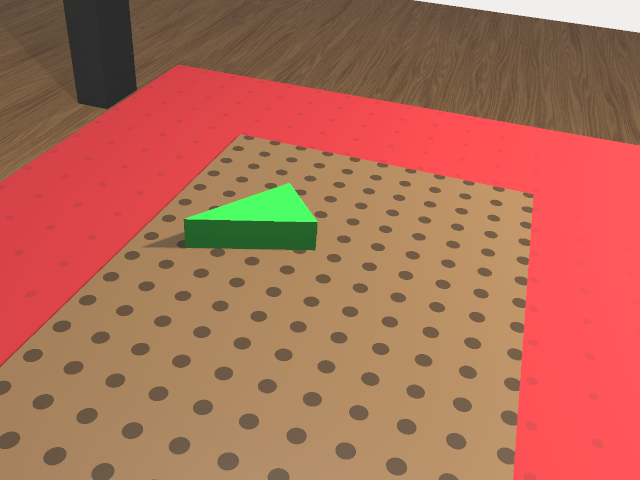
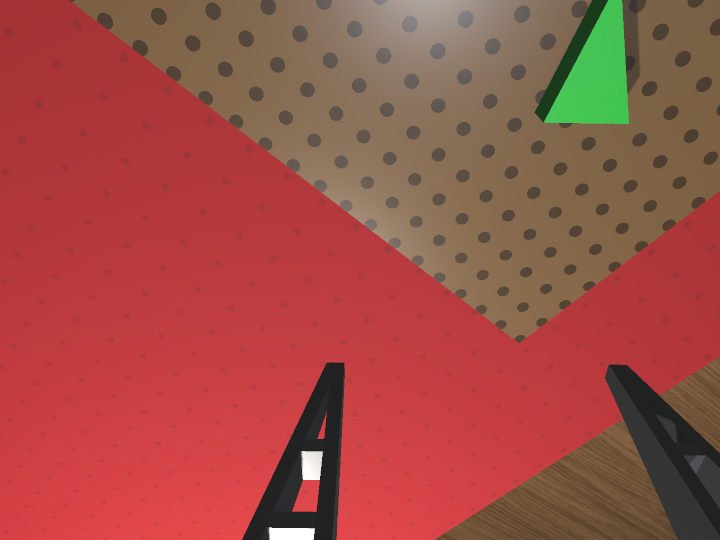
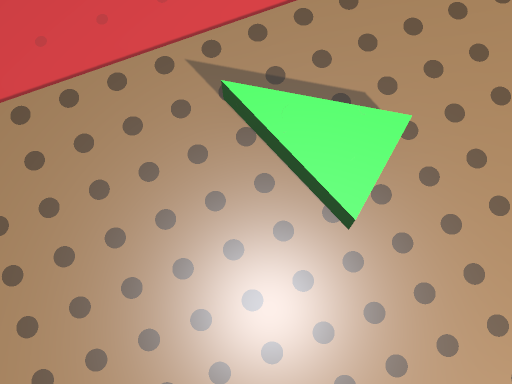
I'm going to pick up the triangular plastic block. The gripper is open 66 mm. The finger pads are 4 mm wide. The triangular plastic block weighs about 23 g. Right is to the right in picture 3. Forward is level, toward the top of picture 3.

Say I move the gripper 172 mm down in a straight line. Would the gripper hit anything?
No.
